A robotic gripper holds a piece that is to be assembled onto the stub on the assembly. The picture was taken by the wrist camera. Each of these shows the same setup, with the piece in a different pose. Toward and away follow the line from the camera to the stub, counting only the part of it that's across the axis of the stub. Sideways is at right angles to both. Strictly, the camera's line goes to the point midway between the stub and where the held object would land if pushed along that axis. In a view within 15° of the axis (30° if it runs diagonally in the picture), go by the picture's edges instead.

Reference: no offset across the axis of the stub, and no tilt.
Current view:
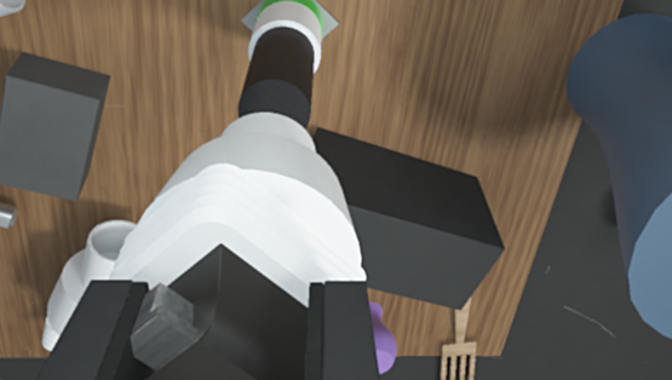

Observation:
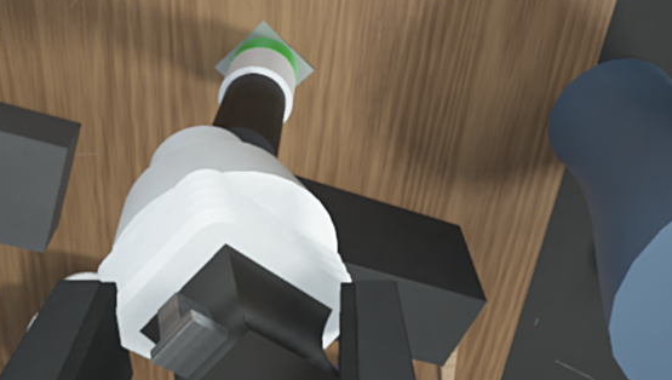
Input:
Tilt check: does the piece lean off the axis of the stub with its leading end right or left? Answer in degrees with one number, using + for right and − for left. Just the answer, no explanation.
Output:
-17
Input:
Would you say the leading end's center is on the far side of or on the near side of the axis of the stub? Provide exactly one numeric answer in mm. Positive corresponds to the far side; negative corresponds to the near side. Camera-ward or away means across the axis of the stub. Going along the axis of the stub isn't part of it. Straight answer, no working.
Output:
-2.9
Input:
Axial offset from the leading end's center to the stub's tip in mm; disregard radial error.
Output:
14.9 mm

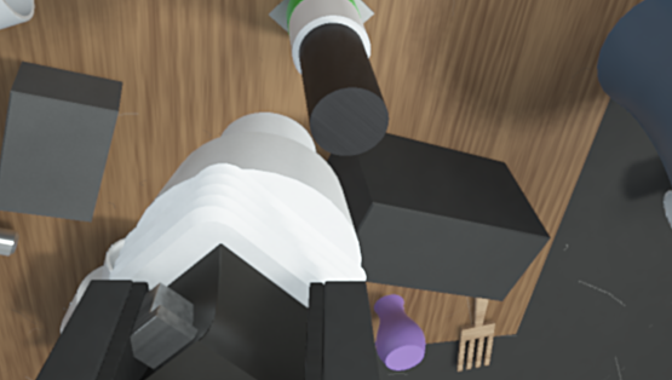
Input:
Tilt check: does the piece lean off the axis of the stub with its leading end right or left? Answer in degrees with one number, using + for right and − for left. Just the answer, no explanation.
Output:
7
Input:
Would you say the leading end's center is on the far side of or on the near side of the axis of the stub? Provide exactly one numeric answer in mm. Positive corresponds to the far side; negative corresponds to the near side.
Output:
3.8
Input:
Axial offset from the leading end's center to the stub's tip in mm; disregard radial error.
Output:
3.0 mm

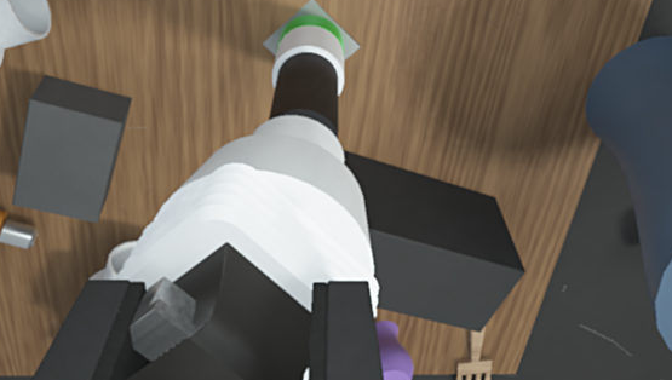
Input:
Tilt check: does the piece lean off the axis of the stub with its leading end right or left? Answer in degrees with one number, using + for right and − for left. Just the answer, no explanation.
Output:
6
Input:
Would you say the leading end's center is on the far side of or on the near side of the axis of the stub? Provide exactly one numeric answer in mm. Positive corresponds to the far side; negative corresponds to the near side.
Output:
-6.2
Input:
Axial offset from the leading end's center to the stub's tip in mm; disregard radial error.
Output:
19.0 mm

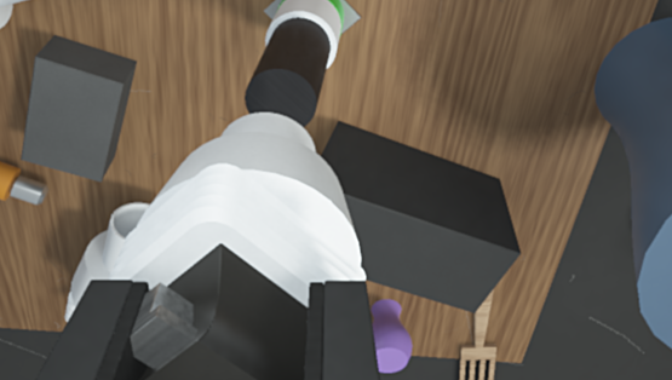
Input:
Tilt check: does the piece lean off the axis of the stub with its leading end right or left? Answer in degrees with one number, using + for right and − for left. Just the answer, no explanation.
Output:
-5
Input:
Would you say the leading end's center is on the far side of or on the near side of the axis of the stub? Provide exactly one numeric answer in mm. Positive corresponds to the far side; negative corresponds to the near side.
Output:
2.0
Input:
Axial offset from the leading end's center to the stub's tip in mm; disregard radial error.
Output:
24.6 mm

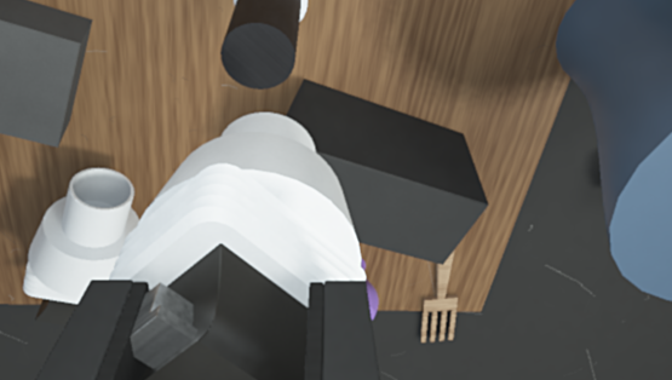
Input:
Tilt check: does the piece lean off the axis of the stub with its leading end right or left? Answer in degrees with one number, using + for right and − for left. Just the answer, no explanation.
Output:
1
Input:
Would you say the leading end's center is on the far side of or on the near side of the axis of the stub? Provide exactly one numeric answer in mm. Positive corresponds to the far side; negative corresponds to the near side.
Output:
12.4
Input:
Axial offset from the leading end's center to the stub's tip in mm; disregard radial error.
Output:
27.7 mm

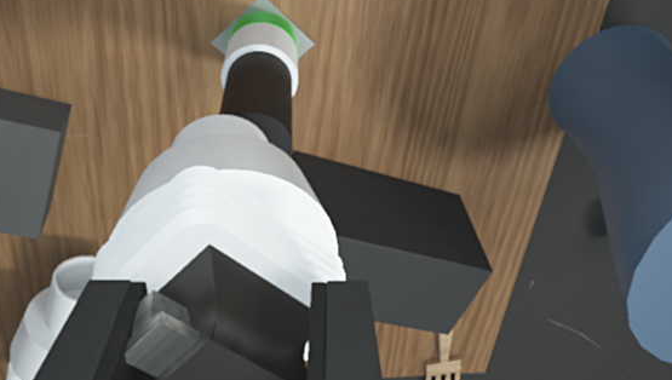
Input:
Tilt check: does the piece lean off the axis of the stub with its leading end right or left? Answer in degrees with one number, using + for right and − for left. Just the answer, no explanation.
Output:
-6
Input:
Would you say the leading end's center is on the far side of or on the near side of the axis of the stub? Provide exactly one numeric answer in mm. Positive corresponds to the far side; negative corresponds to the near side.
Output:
-0.7
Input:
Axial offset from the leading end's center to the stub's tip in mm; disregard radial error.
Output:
8.1 mm

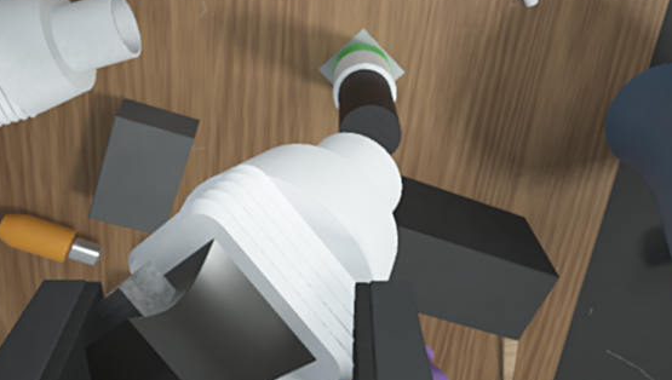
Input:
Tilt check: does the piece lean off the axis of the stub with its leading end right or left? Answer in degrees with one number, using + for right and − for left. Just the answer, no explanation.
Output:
26
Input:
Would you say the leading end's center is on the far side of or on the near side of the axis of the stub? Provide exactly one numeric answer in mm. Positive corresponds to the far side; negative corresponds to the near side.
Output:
-9.9
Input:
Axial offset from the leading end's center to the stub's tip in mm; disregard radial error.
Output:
50.2 mm
